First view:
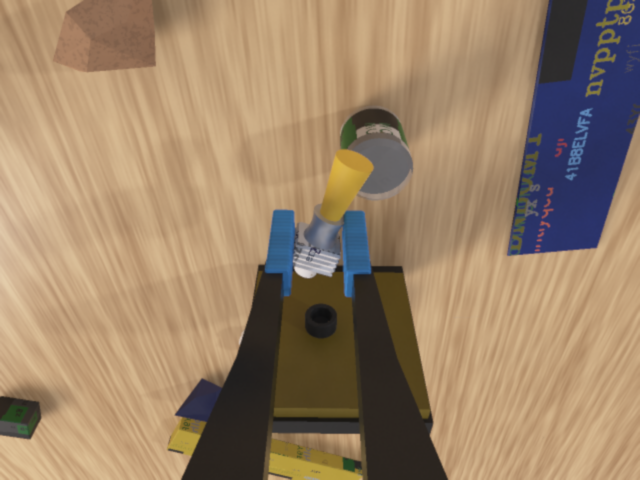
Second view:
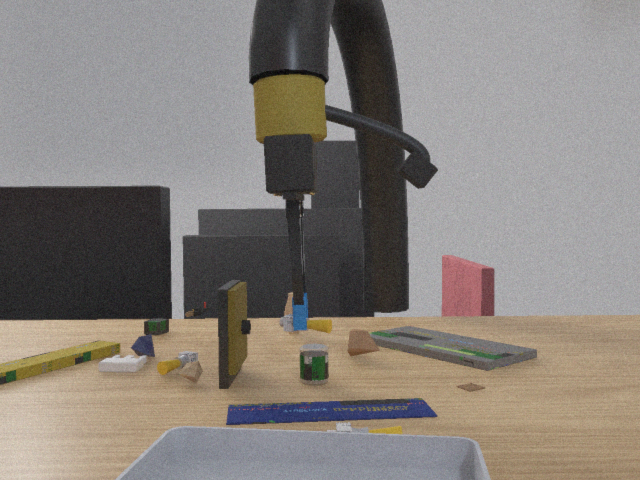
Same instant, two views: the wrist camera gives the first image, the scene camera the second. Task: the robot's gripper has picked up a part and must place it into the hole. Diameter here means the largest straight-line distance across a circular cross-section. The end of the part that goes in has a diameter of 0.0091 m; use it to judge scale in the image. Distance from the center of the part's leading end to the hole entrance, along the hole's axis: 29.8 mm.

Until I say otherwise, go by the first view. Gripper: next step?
Tilt the part's back end 19 degrees left, pivoting on its tip. Move the part 6.7 mm right and 3.9 mm farther from the camera. Then slide it straight in.
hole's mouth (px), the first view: (321, 314)
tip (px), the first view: (305, 269)
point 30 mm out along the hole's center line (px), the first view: (322, 262)
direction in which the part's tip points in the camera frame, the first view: [-0.34, 0.75, 0.57]
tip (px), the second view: (281, 322)
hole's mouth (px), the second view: (249, 327)
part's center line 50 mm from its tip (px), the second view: (329, 326)
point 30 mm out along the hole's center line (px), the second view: (280, 327)
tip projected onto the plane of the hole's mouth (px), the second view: (250, 322)
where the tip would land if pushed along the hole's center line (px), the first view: (305, 321)
